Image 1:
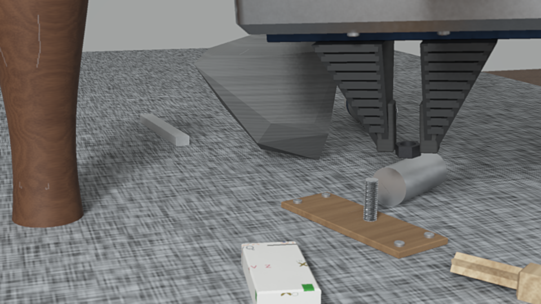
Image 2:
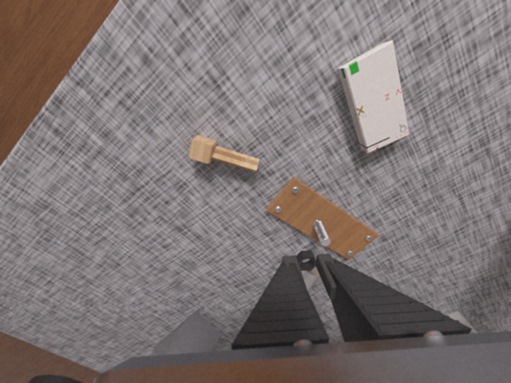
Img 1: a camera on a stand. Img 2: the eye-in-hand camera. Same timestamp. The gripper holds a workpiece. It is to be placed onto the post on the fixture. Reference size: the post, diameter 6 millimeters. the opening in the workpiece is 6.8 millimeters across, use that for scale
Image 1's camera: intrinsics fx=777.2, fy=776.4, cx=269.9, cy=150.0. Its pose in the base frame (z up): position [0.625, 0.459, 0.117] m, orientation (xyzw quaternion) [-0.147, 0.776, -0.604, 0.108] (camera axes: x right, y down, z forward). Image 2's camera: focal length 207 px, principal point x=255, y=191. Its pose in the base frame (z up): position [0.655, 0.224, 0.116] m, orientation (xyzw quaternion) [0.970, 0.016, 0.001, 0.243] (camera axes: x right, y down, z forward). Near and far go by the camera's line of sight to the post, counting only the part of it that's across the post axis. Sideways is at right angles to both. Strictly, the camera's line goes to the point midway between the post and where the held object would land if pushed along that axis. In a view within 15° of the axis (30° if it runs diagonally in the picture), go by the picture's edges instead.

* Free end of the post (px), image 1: x=371, y=179
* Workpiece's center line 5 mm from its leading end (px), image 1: x=407, y=144
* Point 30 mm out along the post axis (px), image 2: x=344, y=286
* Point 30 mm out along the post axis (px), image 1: x=374, y=111

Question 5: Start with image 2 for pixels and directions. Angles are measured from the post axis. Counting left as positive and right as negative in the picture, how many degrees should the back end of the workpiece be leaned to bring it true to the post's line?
4°

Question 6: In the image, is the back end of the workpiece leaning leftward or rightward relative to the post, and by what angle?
Rightward, 4°
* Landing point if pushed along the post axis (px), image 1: x=406, y=183
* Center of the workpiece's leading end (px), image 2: x=304, y=257
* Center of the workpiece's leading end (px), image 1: x=408, y=155
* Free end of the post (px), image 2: x=325, y=242
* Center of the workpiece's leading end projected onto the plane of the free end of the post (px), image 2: x=300, y=241
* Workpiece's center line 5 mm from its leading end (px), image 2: x=307, y=263

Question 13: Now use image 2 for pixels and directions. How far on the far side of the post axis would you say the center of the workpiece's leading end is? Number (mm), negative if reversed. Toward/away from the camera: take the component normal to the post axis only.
-6.4

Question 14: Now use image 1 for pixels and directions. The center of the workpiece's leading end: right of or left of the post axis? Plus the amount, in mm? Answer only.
14.9 mm right
